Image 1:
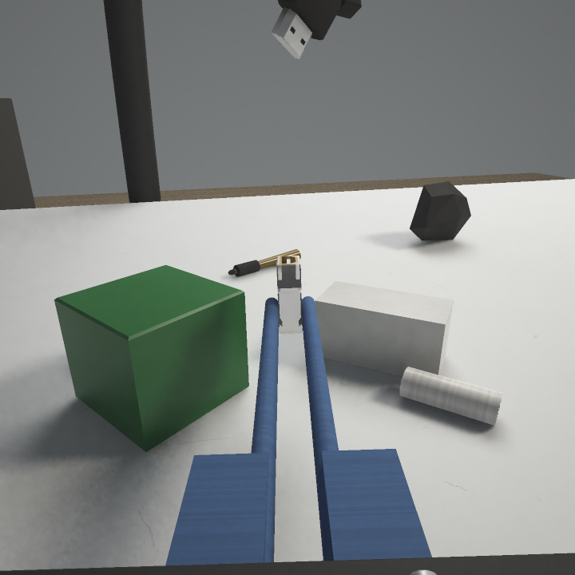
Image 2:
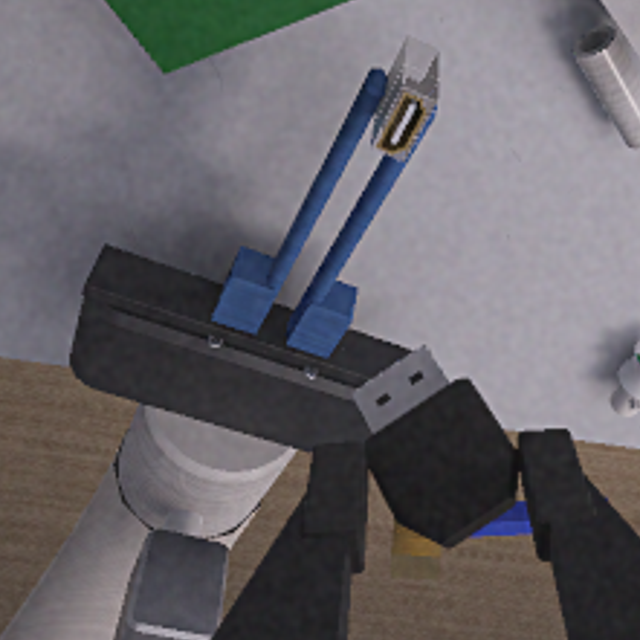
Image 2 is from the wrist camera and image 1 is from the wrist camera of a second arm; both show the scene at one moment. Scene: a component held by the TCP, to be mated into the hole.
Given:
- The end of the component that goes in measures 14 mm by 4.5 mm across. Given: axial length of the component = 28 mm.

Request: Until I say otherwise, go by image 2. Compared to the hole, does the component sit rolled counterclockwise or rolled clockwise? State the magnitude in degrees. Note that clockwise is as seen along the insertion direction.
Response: 42 deg clockwise
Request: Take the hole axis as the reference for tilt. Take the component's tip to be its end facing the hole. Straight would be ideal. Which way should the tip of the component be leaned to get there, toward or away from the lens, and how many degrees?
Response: Away from the lens, 9°
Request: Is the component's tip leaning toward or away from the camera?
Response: It's leaning toward the camera.
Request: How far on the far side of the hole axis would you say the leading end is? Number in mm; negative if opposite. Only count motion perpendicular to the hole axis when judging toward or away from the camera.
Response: +1.2
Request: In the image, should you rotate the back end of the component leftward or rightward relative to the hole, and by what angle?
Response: Leftward, 30°
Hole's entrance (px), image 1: (288, 259)
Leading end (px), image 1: (287, 46)
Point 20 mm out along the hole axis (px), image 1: (286, 206)
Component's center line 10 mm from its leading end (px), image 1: (301, 18)
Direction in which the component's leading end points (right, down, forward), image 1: [-0.49, 0.85, 0.17]
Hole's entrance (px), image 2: (403, 126)
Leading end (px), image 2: (392, 372)
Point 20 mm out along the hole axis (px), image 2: (398, 175)
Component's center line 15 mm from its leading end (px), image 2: (436, 449)
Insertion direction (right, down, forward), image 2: [0.02, -0.65, 0.76]
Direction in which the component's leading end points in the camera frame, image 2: [-0.48, -0.70, 0.54]
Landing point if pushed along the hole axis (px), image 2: (410, 131)
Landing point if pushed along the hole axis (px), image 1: (293, 259)
